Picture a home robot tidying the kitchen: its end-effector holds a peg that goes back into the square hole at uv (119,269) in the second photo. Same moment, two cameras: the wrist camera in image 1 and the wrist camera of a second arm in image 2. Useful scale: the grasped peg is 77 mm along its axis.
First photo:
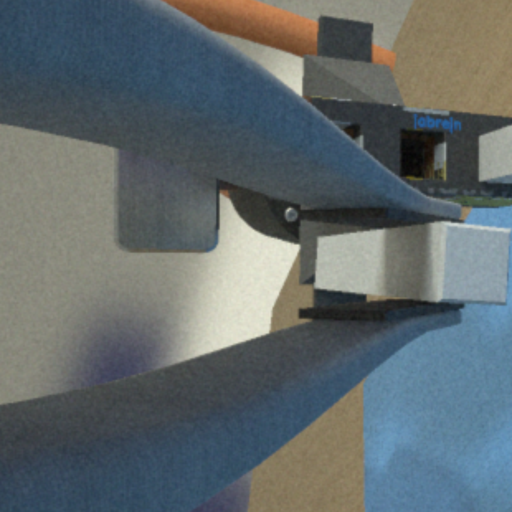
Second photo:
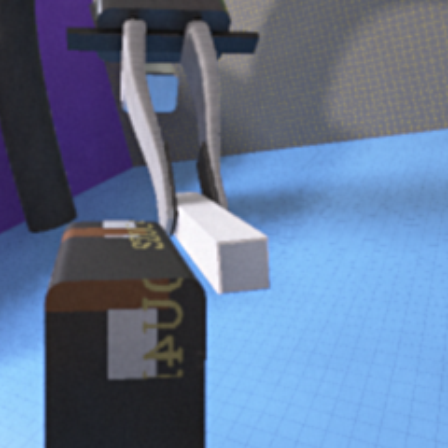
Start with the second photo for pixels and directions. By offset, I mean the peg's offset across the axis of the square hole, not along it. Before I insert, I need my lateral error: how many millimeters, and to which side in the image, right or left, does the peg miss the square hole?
30.9 mm, right
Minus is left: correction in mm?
-30.9 mm
